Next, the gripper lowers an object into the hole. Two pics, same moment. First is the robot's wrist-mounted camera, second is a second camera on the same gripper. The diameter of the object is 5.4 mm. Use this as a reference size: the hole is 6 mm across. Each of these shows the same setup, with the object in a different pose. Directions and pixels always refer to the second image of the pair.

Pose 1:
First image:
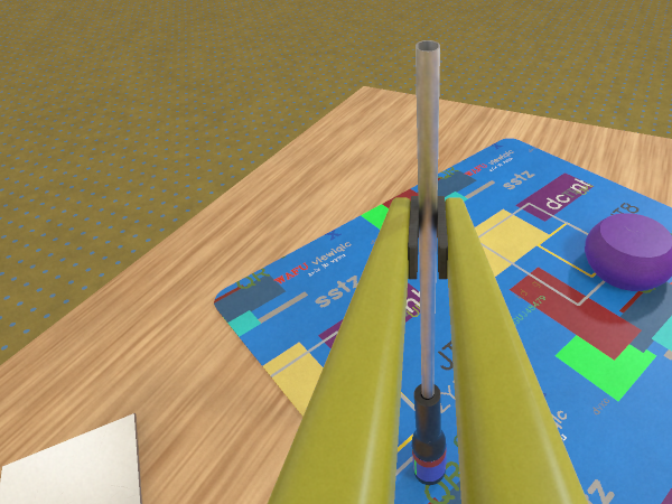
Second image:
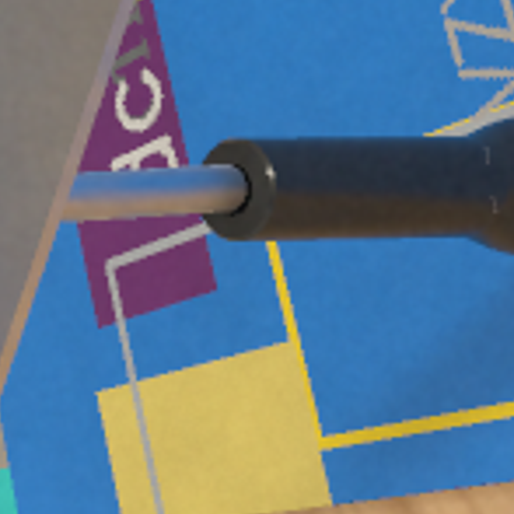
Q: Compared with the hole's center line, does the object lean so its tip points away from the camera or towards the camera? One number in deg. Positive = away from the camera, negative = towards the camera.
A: +7
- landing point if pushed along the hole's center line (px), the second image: [232, 187]
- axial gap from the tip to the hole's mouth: 0.8 mm

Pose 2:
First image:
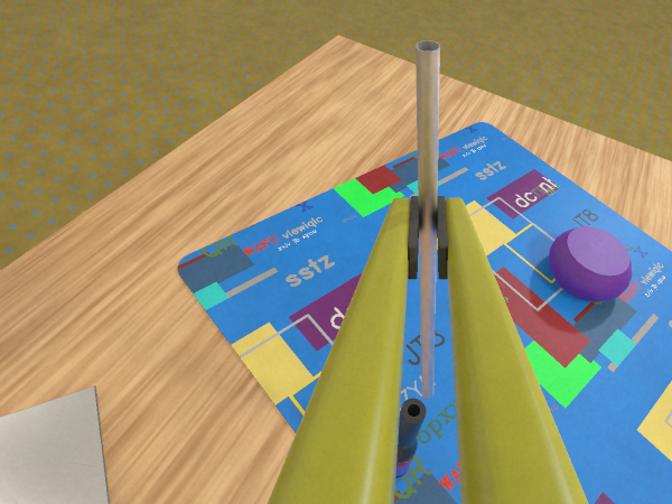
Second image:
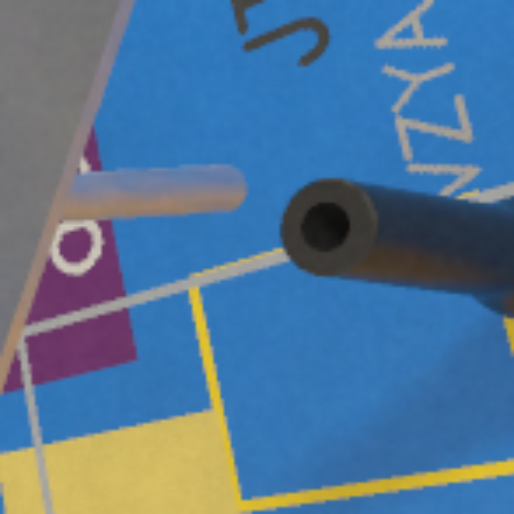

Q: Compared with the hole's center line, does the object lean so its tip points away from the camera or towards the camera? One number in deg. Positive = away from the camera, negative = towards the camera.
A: -4
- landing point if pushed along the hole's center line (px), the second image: [341, 206]
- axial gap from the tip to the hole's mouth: 19.7 mm
